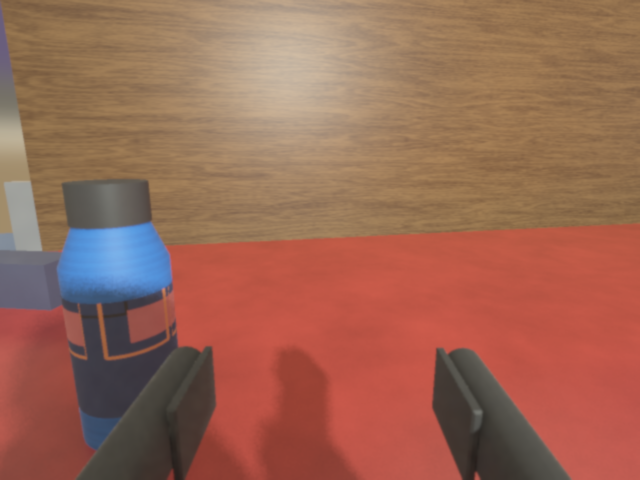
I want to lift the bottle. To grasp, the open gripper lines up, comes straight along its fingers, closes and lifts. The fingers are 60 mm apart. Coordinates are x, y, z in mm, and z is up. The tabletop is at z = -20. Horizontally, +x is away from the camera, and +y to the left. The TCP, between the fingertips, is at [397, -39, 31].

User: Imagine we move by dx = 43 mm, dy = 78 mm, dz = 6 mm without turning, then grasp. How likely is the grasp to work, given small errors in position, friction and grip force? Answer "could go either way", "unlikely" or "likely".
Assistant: likely
